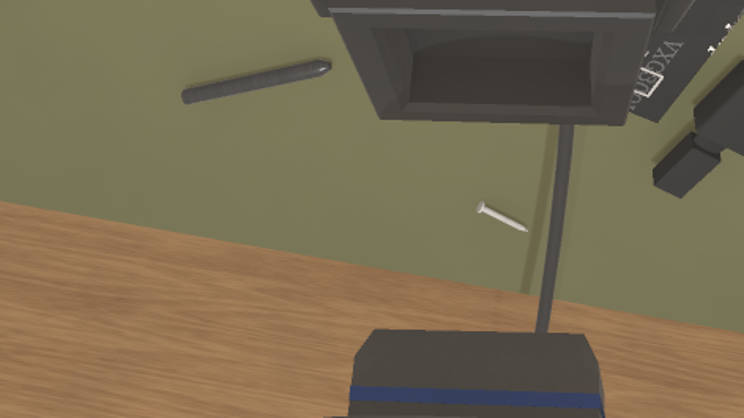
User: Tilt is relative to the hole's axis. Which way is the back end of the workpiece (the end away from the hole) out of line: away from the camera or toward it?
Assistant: Toward it

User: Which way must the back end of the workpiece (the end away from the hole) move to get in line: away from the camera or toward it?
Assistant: Away from the camera

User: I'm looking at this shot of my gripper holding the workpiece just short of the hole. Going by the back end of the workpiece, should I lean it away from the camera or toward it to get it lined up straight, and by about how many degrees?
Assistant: Away from the camera, 3°

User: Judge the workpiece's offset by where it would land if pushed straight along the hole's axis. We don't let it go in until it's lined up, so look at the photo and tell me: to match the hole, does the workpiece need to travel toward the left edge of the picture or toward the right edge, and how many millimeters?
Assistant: Toward the left edge, 0.6 mm

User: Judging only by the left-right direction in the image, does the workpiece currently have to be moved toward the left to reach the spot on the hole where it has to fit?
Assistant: Yes
